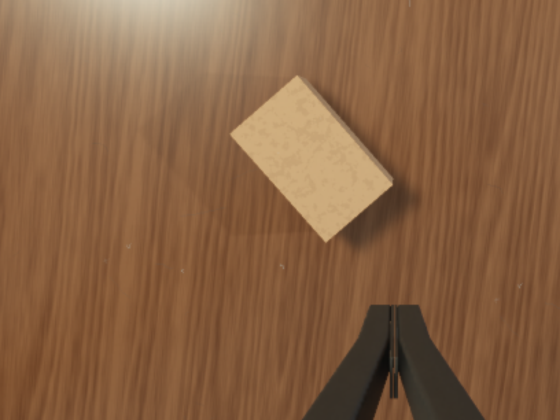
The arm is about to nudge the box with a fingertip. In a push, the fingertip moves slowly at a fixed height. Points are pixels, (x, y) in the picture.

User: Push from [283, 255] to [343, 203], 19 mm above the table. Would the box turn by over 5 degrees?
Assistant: Yes.
